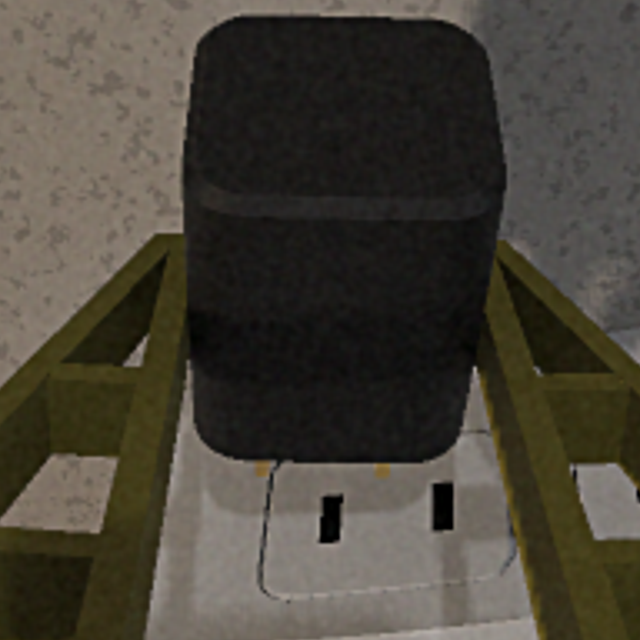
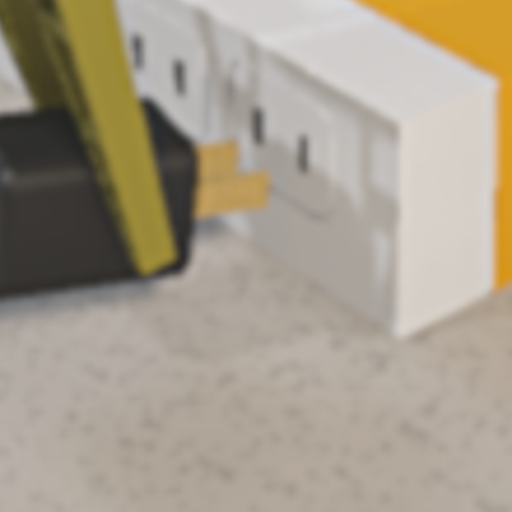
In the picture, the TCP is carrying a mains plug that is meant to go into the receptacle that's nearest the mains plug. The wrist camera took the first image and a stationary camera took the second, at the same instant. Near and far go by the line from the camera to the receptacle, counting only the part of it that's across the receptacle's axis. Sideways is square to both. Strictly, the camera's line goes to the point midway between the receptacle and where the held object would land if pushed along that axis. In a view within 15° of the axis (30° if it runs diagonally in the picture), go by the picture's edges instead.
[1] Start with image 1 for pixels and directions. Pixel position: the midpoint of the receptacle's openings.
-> (386, 512)
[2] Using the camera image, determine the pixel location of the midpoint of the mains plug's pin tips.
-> (321, 455)
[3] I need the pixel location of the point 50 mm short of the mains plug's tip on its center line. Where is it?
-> (344, 104)
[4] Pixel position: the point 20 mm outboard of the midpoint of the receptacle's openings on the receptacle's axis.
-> (350, 390)
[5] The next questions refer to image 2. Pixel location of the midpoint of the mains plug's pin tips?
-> (253, 173)
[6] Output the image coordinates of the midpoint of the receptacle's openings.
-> (280, 139)
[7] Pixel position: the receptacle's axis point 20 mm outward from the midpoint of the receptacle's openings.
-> (190, 179)
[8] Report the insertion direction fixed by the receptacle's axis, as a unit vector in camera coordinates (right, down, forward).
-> [0.74, -0.20, 0.65]
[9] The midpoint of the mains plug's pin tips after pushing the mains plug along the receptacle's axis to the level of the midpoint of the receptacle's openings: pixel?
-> (299, 152)
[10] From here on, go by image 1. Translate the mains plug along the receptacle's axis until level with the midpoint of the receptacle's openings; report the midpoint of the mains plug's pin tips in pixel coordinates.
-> (341, 515)
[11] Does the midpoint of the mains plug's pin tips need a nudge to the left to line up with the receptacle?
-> No
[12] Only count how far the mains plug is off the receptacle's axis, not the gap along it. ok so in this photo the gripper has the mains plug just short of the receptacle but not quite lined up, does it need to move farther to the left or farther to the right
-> farther to the right
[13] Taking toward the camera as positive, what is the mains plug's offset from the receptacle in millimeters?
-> -1.7 mm
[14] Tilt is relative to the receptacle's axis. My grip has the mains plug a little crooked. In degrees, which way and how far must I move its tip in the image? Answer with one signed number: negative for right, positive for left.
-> -12°
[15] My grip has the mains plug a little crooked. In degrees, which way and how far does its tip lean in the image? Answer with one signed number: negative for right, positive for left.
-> 12°
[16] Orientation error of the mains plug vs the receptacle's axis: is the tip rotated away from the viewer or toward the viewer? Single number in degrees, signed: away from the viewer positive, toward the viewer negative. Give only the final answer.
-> 11
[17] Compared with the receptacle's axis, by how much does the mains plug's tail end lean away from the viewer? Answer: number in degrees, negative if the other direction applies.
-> -11
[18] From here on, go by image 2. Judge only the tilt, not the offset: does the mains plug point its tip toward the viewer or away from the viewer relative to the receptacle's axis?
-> Toward
